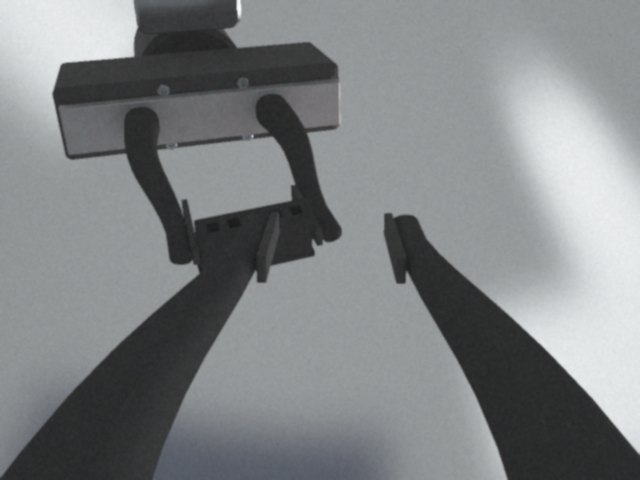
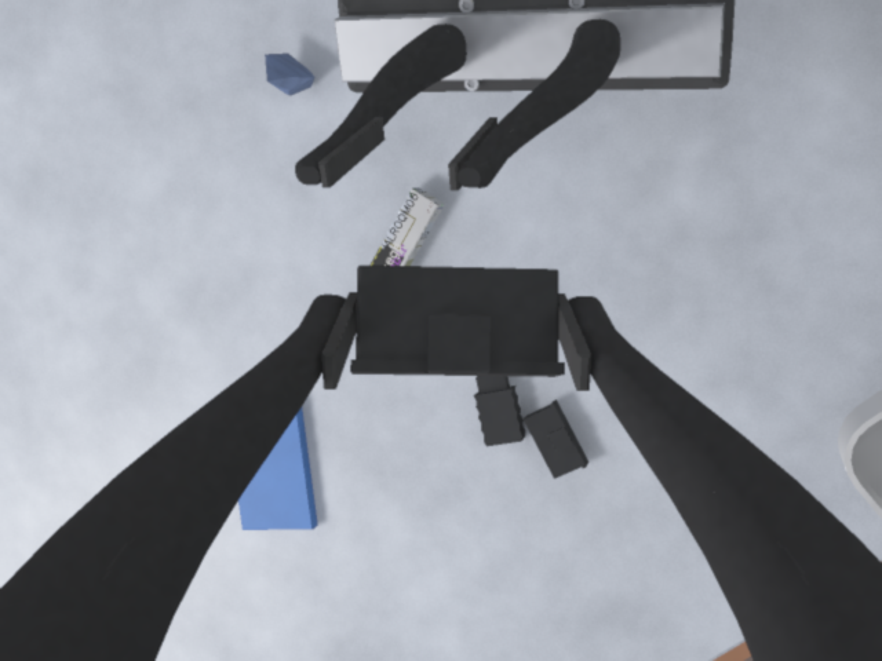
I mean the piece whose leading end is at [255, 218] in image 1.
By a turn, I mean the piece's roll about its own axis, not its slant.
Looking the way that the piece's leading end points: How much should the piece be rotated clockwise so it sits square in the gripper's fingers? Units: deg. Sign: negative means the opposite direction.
-4.4
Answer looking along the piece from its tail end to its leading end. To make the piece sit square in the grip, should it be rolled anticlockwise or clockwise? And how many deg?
4.4 degrees anticlockwise
